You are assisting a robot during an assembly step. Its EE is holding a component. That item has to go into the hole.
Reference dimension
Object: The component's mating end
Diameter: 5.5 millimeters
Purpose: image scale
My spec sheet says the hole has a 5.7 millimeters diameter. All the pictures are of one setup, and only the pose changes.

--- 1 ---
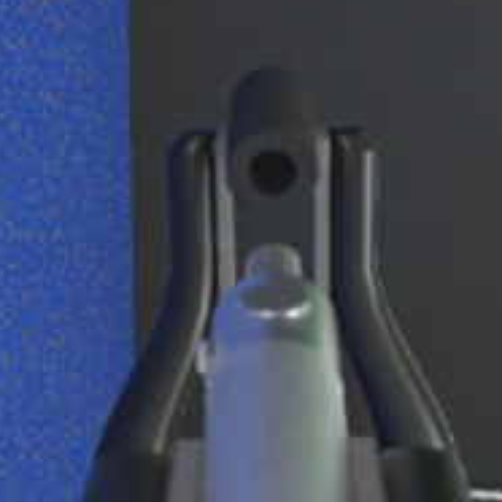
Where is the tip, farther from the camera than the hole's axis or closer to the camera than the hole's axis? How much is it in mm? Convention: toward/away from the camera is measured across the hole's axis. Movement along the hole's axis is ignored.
0.0 mm

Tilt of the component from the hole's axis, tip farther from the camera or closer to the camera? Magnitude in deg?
0 degrees
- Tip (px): (273, 268)
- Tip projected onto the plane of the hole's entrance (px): (272, 173)
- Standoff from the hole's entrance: 26.0 mm

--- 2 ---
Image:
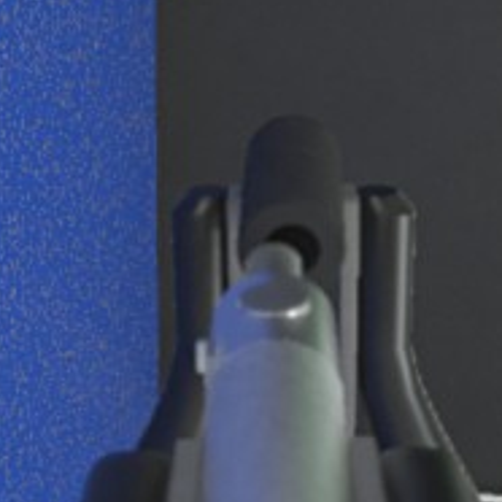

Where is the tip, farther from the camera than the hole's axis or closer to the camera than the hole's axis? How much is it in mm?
0.6 mm farther

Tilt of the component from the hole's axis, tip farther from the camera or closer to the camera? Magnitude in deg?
1 degree farther
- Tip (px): (273, 268)
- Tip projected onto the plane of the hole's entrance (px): (274, 255)
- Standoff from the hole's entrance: 2.9 mm

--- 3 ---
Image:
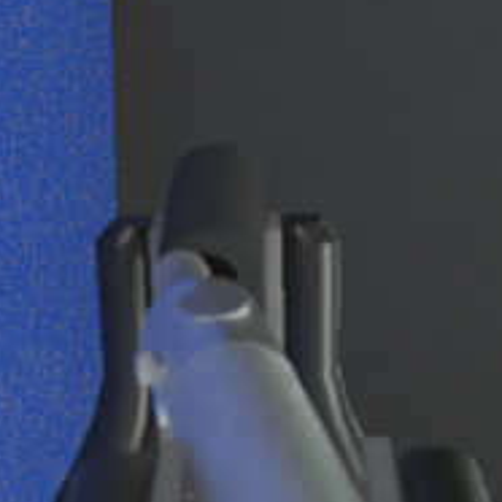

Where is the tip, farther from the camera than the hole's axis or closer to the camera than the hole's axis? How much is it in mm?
1.1 mm closer

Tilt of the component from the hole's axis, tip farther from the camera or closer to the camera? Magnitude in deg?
3 degrees farther
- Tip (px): (178, 276)
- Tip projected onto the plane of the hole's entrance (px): (179, 266)
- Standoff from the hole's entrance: 2.2 mm

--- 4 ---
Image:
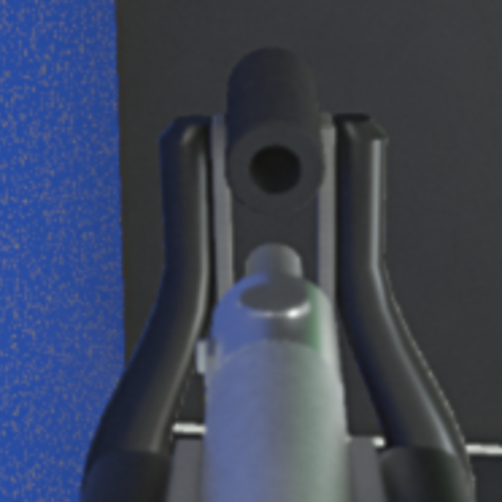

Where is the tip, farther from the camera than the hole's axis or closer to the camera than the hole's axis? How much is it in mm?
3.3 mm farther

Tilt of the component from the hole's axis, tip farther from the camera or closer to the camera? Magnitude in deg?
3 degrees farther
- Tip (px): (273, 268)
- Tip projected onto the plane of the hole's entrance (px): (271, 199)
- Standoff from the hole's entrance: 16.2 mm

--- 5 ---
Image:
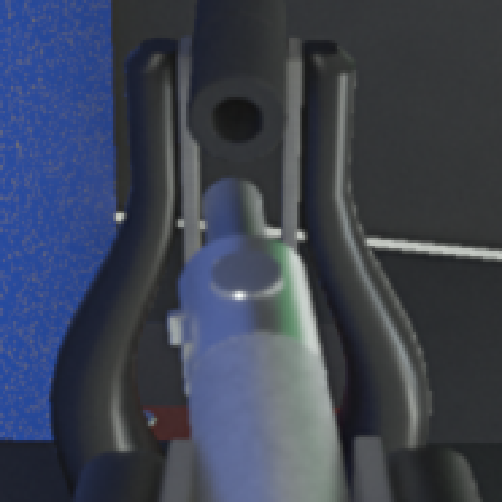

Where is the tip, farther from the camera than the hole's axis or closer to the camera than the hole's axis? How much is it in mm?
3.4 mm closer

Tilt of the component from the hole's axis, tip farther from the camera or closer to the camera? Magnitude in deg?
0 degrees
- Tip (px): (231, 201)
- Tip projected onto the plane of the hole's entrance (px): (235, 92)
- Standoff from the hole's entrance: 19.7 mm
